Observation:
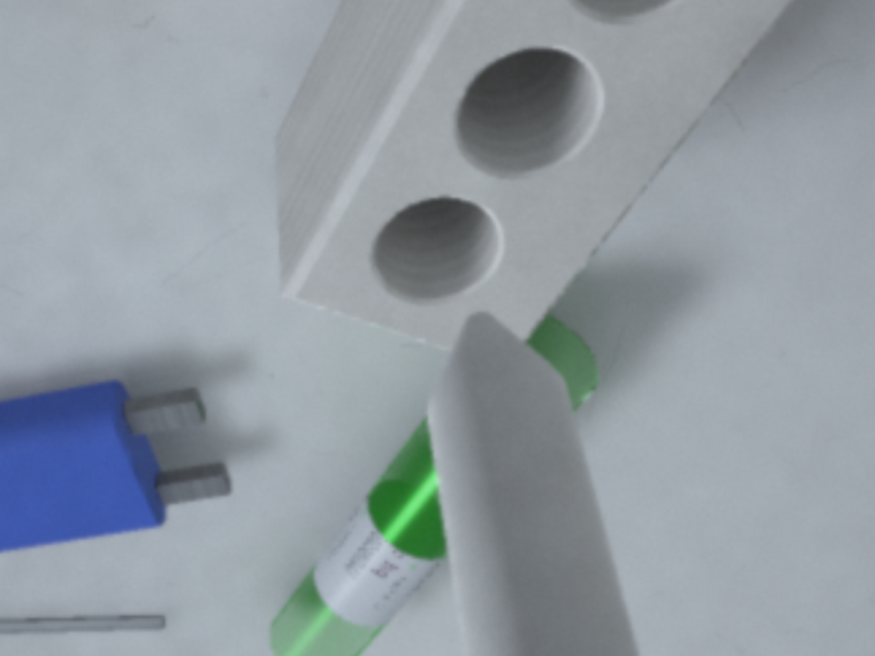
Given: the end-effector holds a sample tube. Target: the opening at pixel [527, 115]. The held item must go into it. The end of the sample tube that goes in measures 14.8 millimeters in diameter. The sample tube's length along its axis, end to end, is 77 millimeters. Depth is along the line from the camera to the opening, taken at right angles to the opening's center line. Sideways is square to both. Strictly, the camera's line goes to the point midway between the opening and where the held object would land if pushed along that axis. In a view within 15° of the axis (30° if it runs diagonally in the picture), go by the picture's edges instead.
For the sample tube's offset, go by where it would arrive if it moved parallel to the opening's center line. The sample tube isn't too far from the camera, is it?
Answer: Yes, it is.
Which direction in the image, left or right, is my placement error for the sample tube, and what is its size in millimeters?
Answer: Left, 11.2 mm
